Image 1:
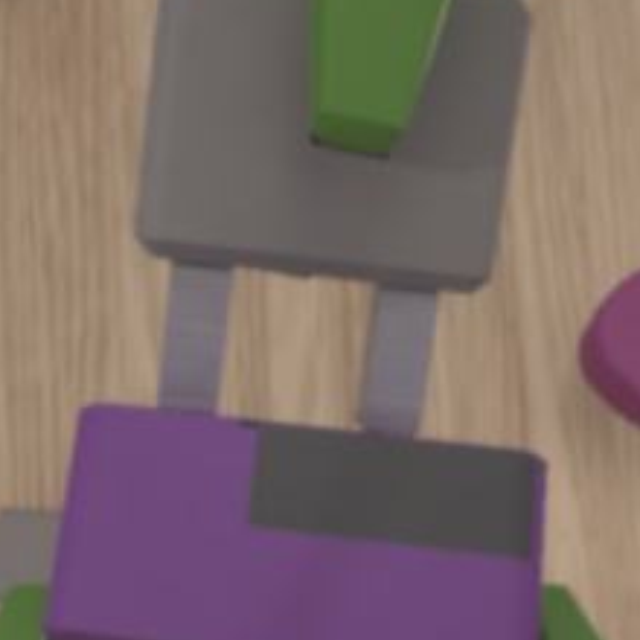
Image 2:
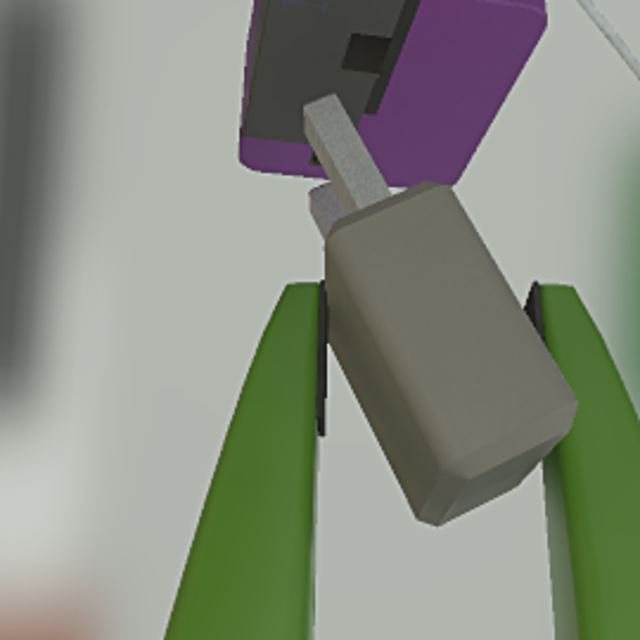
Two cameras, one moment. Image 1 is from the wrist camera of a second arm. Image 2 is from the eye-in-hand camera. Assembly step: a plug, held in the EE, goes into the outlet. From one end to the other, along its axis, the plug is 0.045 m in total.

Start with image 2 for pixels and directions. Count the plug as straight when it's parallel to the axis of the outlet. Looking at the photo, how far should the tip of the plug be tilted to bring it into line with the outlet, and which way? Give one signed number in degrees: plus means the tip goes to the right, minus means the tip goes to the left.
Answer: 27°
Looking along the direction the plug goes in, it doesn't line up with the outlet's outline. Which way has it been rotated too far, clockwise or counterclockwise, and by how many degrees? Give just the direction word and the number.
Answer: counterclockwise 12
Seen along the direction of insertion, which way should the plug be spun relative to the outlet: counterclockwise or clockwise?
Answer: It should be spun clockwise.
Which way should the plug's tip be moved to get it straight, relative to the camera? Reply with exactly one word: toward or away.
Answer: away
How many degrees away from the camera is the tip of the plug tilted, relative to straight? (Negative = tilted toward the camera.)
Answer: -4°
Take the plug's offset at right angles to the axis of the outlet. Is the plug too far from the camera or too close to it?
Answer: Too close to the camera, by 0.6 mm.
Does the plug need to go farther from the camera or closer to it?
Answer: Farther from the camera, by 0.6 mm.
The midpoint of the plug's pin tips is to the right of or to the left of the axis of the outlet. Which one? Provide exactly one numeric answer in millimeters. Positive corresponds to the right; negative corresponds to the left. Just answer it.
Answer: -3.5
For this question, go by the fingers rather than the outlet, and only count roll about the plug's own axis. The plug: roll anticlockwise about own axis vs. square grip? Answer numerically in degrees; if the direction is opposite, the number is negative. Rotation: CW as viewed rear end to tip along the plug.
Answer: -1
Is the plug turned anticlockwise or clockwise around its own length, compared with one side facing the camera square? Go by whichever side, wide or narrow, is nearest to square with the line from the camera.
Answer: clockwise
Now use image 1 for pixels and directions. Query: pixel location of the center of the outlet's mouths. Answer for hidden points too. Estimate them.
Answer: (278, 482)
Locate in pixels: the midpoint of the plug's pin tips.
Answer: (286, 421)
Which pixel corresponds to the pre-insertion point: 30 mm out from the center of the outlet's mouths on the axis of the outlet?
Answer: (309, 221)
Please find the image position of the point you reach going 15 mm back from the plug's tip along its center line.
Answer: (305, 281)
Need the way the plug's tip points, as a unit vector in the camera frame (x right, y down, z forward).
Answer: [-0.12, 0.98, 0.18]
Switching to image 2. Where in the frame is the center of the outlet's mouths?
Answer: (348, 107)
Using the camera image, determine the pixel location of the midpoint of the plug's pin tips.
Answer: (319, 155)
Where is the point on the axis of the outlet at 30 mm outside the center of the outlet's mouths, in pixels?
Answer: (344, 319)
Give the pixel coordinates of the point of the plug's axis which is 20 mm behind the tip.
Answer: (391, 289)
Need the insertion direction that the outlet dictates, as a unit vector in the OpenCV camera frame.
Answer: [0.02, -0.87, 0.49]
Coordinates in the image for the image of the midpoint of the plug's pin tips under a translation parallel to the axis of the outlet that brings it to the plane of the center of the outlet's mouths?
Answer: (321, 104)
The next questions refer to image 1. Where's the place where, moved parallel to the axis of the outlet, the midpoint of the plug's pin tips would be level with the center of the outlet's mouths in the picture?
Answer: (278, 492)
